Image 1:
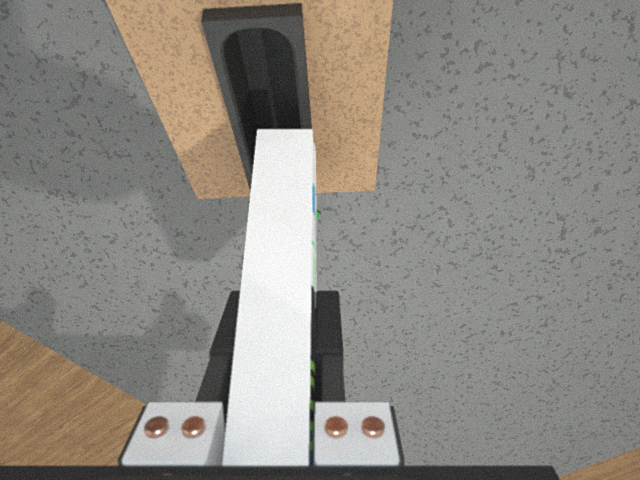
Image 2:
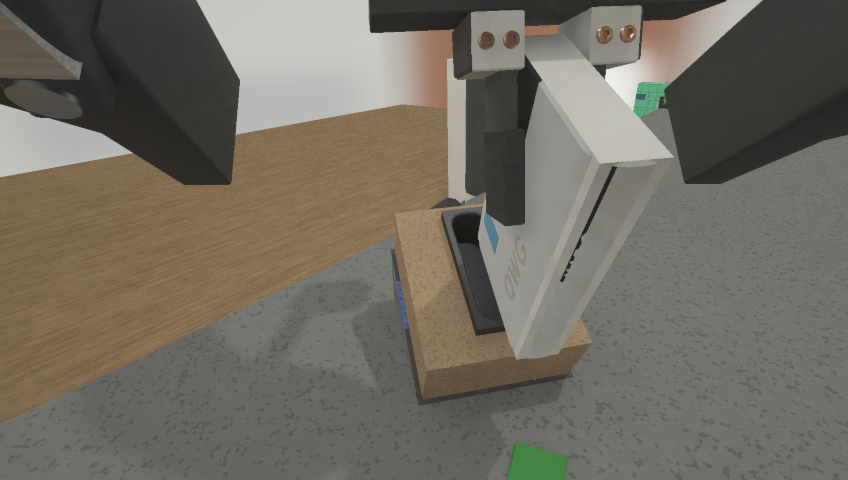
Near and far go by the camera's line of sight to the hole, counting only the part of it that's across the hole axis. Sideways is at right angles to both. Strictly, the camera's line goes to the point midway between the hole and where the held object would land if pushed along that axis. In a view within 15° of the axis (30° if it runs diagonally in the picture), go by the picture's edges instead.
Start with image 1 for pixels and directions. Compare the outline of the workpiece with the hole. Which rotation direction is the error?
Clockwise
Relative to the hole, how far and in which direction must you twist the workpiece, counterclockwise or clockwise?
Twist it 3° counterclockwise.
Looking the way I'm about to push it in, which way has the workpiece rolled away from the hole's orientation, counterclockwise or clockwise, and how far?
Clockwise, 3°.
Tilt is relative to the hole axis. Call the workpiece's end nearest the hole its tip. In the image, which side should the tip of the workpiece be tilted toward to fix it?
Left
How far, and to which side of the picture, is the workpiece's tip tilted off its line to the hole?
2° to the right
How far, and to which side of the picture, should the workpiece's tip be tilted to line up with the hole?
2° to the left
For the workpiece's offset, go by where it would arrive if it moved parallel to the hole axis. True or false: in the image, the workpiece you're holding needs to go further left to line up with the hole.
True
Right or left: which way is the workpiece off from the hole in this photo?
It's off to the right.
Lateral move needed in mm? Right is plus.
-8 mm
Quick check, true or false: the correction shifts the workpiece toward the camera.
True
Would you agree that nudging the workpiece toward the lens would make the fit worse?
No
